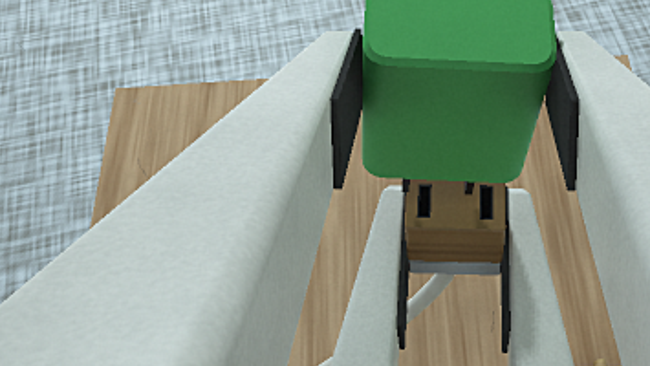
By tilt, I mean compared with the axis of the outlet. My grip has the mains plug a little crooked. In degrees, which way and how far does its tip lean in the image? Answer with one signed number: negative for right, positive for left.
5°
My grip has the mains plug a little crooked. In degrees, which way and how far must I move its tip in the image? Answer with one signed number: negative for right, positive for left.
-5°
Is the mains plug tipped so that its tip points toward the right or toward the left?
Its tip points toward the left.
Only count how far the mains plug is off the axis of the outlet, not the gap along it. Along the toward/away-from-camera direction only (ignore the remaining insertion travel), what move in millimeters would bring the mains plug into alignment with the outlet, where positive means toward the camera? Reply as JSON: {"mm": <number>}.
{"mm": 3.0}
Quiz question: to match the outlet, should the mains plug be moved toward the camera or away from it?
Toward it
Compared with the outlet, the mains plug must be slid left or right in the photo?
Right
